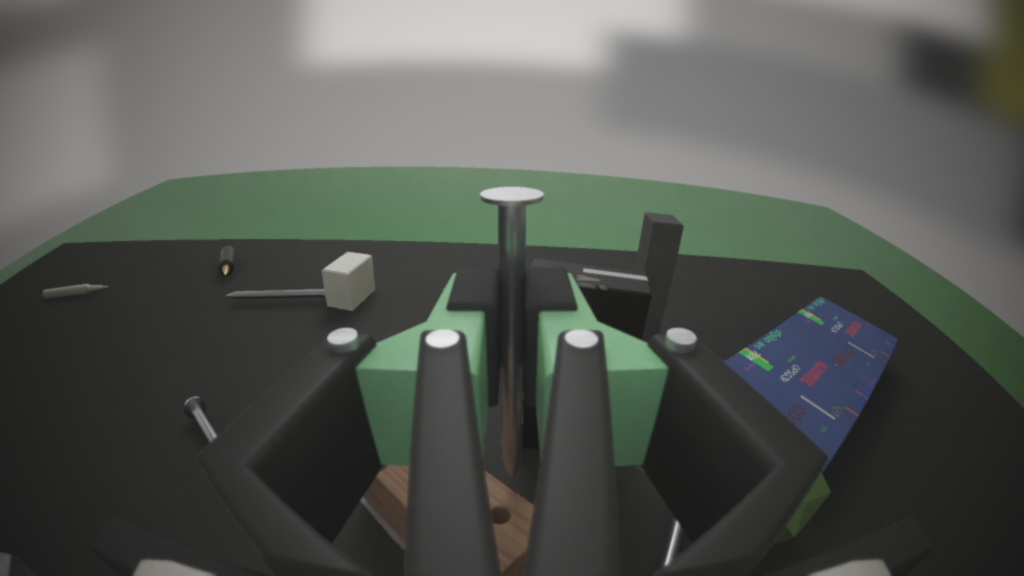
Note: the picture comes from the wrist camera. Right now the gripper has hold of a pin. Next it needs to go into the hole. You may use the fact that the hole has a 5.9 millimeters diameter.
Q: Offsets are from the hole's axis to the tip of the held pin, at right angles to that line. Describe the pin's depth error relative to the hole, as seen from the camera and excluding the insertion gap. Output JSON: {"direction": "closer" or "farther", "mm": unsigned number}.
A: {"direction": "farther", "mm": 11.9}
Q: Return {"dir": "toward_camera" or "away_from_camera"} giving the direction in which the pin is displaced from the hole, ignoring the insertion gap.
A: {"dir": "away_from_camera"}
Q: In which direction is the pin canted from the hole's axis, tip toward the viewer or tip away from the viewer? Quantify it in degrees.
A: Away, 1°
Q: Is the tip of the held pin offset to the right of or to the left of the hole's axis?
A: Right
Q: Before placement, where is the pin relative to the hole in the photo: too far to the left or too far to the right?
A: It's too far to the right.
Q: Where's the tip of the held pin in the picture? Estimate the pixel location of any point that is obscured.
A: (511, 477)
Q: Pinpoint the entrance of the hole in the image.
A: (499, 514)
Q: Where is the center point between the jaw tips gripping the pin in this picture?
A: (512, 316)
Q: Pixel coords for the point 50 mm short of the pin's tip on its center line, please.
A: (511, 327)
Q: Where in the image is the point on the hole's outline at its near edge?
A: (499, 523)
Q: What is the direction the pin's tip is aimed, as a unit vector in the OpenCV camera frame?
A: [0.00, 0.90, 0.43]
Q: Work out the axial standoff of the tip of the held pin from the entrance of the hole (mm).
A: 1.8 mm
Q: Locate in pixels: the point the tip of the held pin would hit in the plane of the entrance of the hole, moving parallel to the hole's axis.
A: (512, 481)
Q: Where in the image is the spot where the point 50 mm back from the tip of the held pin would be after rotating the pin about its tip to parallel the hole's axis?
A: (511, 325)
